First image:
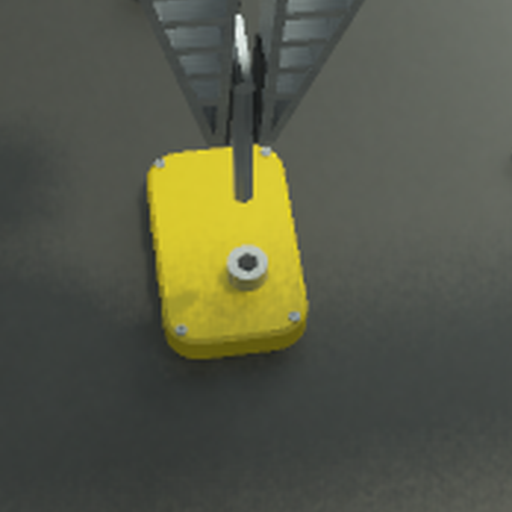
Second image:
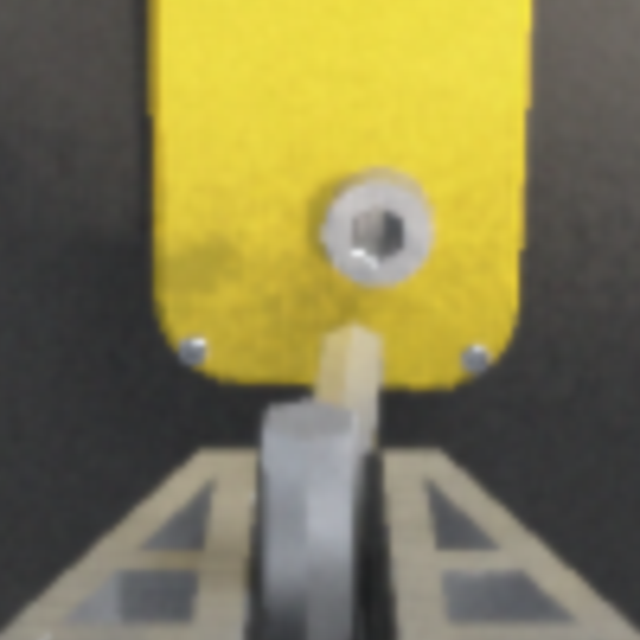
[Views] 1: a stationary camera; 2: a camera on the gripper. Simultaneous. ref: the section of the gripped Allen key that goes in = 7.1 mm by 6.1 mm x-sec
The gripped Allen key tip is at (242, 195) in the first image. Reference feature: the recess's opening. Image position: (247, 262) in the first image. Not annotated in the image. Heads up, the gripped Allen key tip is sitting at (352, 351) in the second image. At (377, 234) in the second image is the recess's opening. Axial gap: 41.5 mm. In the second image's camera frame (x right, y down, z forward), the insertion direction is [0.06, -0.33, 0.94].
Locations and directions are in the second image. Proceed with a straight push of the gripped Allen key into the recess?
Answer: Not yet. Tilt the gripped Allen key's back end 3 degrees nearer to the camera, pivoting on its leading end. Shift the gripped Allen key 1 mm to the right and 1 mm nearer to the camera. Then push it straight in.
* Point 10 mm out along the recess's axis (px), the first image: (247, 246)
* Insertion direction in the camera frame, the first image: [-0.03, 0.62, 0.78]
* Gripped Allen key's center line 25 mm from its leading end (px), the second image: (340, 454)
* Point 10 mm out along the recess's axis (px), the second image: (375, 257)
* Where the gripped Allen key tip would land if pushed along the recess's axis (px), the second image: (366, 240)
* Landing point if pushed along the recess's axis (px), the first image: (243, 264)
